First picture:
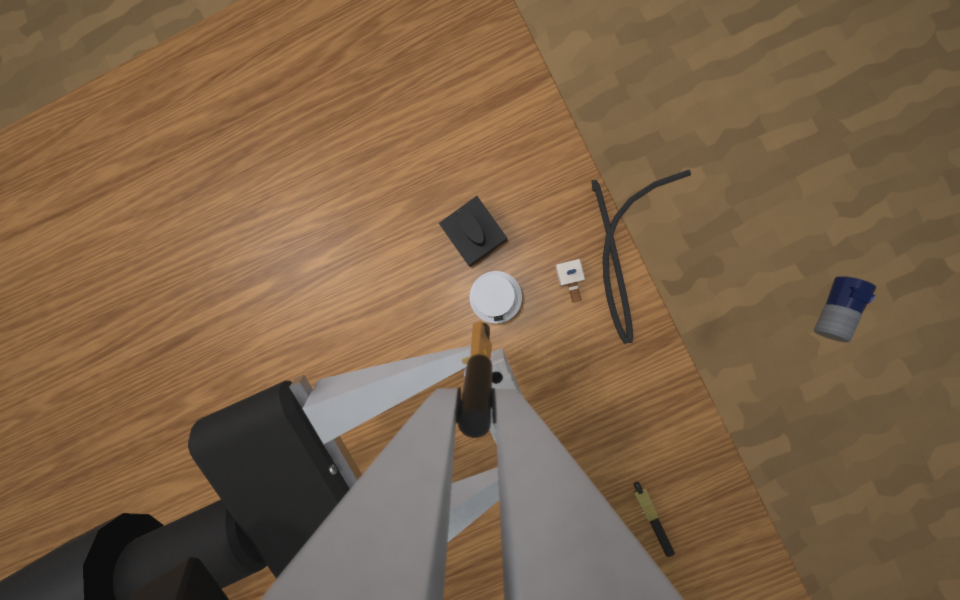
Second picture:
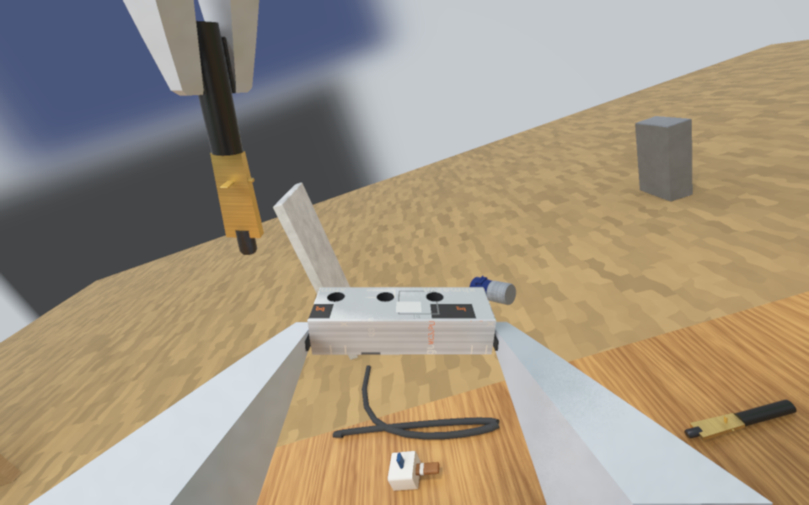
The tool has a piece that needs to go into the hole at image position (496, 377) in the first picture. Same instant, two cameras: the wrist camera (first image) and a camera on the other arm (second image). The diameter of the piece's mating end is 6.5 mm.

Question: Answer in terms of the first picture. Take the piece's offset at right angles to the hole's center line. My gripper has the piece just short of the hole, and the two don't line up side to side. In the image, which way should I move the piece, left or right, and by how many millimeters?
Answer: Right, 4.9 mm

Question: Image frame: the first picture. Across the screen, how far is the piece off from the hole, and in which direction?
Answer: 4.9 mm to the left

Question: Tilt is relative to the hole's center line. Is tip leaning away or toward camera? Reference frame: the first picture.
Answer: toward

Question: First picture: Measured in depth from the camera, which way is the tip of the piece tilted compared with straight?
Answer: Toward the camera

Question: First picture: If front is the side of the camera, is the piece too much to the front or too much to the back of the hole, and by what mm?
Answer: Too much to the front, 33.5 mm.

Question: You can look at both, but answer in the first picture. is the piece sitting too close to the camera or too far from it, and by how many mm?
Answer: too close to the camera, 33.5 mm

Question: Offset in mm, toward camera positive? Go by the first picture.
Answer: 33.5 mm

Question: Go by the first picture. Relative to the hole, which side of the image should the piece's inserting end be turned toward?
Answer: Left

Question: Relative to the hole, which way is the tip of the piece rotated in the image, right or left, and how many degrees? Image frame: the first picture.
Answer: Right, 3 degrees

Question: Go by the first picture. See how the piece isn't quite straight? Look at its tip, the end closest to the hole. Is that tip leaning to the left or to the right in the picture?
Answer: Right
